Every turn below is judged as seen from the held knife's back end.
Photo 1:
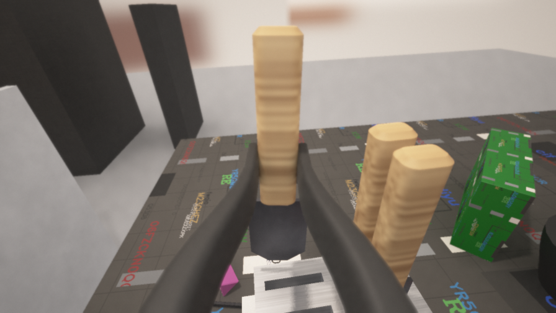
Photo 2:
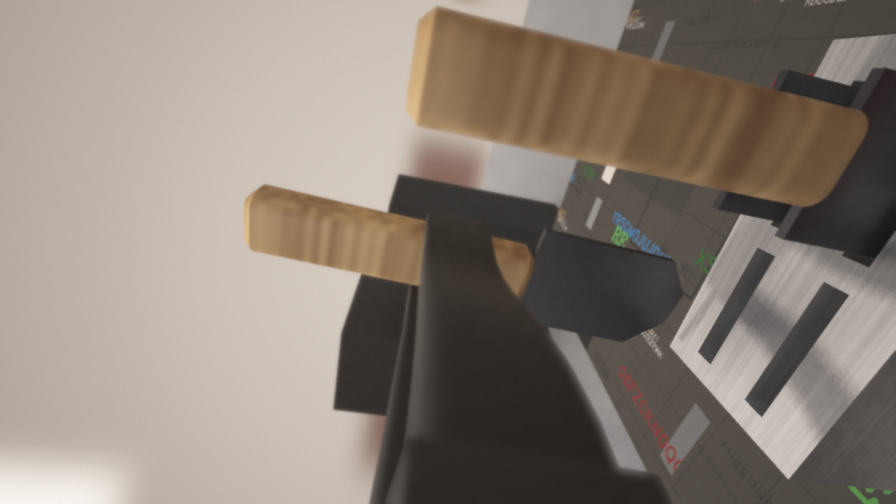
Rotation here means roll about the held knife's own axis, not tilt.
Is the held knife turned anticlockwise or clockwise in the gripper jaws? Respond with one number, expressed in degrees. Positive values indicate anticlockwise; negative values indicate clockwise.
0
